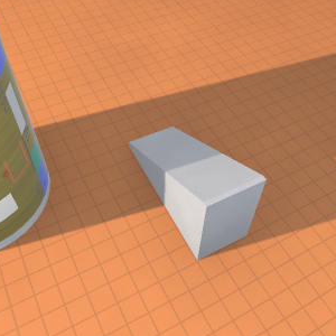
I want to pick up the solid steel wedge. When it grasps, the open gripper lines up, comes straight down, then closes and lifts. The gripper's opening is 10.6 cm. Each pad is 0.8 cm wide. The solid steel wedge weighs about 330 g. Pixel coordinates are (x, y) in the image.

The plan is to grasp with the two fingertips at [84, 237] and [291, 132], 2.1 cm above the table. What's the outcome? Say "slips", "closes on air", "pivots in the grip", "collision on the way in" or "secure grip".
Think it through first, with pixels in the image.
Way in: clear.
The fingers overlap it by 1.1 cm from their tips.
Width at the pads: 2.5 cm
Once gripped, the pads press on it head-on.
Weight: about 330 g
Center of mass: [196, 185], 0.2 cm horizontally from the middle of where it's gripped
The pads can hold that.
Answer: secure grip
